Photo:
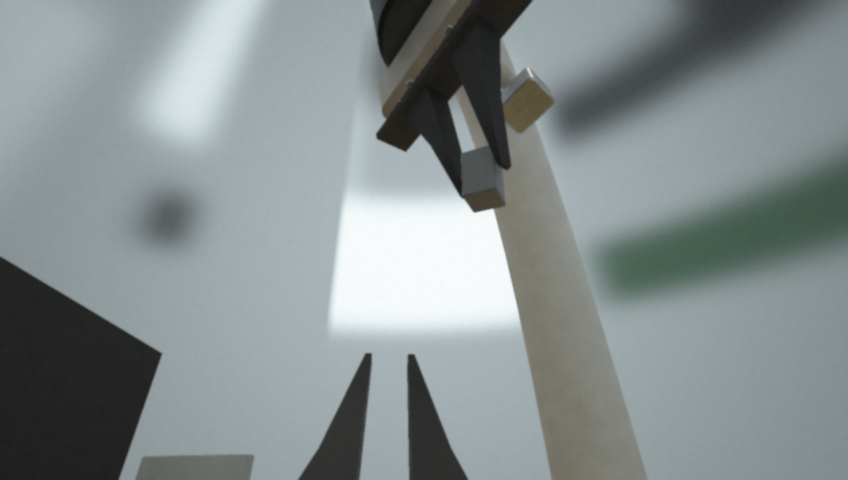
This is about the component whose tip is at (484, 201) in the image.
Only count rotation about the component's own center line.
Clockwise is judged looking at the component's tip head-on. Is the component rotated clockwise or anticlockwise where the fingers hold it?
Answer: Clockwise

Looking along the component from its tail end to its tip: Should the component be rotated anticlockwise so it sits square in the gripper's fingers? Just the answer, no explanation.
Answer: No
